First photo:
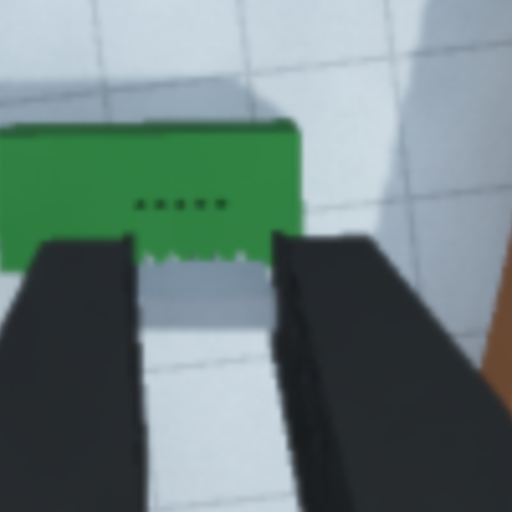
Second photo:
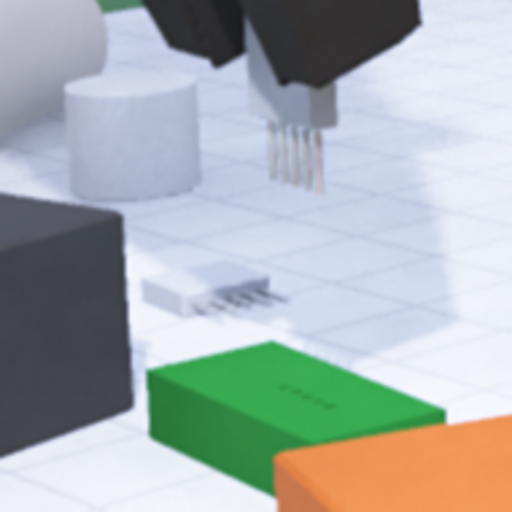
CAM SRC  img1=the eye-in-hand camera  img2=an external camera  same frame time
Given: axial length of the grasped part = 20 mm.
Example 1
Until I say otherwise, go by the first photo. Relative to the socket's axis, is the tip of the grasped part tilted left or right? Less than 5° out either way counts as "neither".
neither
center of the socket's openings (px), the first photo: (180, 204)
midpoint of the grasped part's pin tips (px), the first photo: (193, 257)
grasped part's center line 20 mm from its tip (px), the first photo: (206, 313)
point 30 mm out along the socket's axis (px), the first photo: (196, 271)
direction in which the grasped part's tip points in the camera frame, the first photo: [0.03, -0.07, 1.00]
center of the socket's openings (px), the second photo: (307, 396)
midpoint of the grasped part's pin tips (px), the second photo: (296, 186)
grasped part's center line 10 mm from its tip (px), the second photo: (292, 100)
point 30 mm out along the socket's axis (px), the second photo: (294, 141)
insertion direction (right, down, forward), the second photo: [0.03, 0.99, 0.13]
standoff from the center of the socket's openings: 25 mm
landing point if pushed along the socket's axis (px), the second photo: (307, 396)
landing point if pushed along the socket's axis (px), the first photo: (180, 204)
